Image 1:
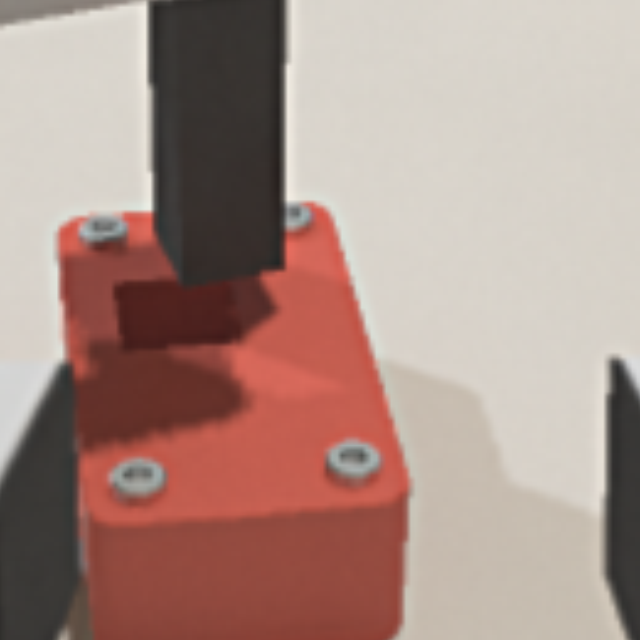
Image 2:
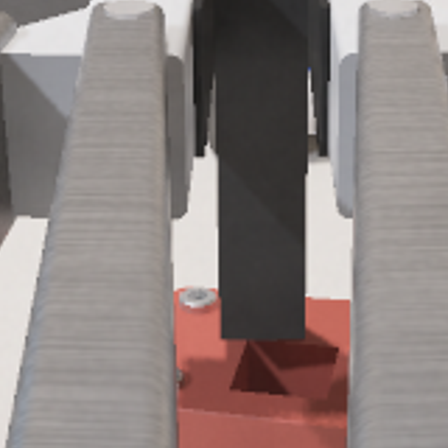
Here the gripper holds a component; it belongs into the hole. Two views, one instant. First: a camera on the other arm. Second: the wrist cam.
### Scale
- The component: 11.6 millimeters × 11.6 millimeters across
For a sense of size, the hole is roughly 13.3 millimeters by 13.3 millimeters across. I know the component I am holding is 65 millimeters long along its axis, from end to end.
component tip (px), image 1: (218, 252)
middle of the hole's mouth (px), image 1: (176, 311)
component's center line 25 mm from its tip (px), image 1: (216, 53)
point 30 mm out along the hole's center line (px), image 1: (171, 72)
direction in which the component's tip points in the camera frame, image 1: [-0.01, 0.81, 0.58]
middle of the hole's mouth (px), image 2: (285, 368)
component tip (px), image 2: (262, 319)
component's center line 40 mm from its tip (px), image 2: (261, 54)
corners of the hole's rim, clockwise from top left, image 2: (247, 338), (339, 346), (326, 399), (228, 390)
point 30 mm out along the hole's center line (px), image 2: (286, 175)
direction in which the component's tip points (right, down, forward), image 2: [0.01, 0.98, 0.22]
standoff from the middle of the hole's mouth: 4.6 mm
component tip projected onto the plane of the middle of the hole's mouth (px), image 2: (262, 346)
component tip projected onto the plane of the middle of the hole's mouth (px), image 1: (218, 287)

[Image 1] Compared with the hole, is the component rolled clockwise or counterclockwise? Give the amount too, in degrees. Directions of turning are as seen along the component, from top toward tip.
counterclockwise, 11 degrees

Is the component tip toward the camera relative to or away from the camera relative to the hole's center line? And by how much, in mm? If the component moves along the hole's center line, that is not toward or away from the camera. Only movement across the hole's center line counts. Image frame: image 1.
away, 4.7 mm

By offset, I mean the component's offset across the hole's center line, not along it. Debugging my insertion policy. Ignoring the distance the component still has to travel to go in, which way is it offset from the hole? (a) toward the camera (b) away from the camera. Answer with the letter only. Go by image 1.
b
